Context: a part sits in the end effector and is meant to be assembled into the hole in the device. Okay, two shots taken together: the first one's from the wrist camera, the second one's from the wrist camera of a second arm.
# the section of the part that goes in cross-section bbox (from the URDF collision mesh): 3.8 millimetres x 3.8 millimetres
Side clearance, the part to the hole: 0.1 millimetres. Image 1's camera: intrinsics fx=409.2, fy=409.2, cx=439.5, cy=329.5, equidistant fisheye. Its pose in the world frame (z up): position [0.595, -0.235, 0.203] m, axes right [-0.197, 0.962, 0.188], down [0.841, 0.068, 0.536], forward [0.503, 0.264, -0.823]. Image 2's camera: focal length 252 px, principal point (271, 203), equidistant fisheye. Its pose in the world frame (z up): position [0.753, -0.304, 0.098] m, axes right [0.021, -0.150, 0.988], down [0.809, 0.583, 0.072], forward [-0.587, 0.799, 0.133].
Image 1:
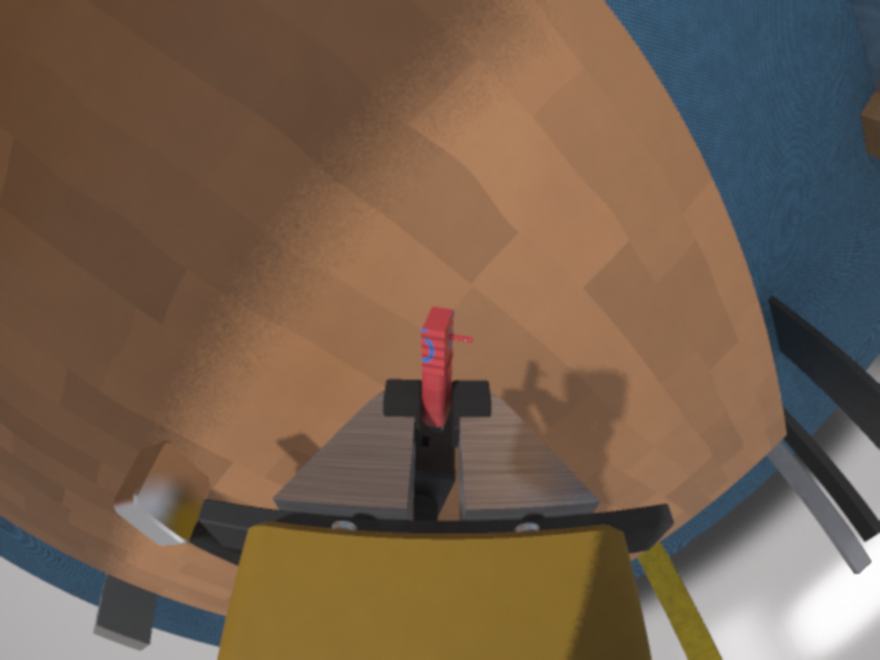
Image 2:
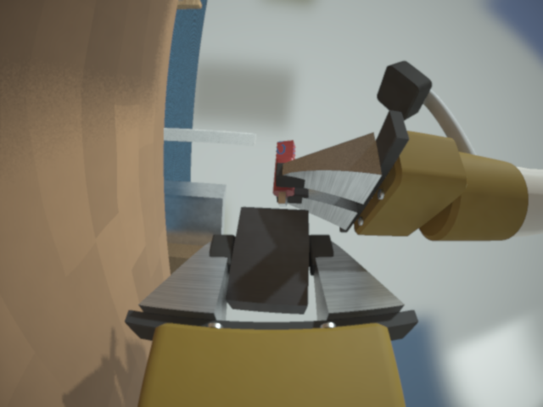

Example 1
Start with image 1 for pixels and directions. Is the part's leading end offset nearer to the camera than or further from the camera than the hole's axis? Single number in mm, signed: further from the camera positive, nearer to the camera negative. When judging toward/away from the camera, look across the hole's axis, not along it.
1
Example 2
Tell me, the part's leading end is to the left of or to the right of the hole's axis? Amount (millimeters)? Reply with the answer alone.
3 mm right
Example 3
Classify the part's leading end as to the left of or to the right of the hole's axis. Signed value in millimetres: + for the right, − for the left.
3
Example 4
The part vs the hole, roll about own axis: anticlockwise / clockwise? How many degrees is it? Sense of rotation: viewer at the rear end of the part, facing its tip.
Hard to tell from this view: somewhere between 28 degrees clockwise and 3 degrees anticlockwise. I'd look again from closer, or from another side.
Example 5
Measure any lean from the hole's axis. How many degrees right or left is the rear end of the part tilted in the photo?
11° left.
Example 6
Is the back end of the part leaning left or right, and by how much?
Left, 11°
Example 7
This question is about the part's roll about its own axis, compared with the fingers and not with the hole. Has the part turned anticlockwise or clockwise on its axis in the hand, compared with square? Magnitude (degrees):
Unclear from this view: somewhere between 20 degrees clockwise and 11 degrees anticlockwise. I'd look again from closer, or from another side.
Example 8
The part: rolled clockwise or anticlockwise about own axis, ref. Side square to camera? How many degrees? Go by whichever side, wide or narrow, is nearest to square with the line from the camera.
Can't tell exactly from this view: probably between 24 degrees clockwise and 11 degrees anticlockwise. A closer look or another angle would help.
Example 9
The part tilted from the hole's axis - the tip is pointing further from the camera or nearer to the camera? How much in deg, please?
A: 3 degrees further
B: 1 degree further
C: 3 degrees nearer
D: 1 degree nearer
A
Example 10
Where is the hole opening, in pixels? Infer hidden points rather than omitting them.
(422, 440)
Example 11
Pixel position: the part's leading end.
(437, 427)
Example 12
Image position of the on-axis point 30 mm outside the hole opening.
(444, 371)
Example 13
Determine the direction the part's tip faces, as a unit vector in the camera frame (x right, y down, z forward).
[-0.01, 0.80, 0.60]
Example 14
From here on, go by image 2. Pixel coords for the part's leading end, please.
(282, 205)
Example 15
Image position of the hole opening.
(281, 214)
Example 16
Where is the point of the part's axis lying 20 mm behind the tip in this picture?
(284, 171)
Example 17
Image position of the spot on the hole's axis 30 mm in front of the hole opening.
(284, 169)
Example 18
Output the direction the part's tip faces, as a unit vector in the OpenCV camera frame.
[-0.08, 0.90, -0.42]
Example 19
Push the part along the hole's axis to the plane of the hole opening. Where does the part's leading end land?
(281, 217)
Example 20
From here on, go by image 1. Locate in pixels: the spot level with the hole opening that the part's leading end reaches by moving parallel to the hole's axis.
(432, 441)
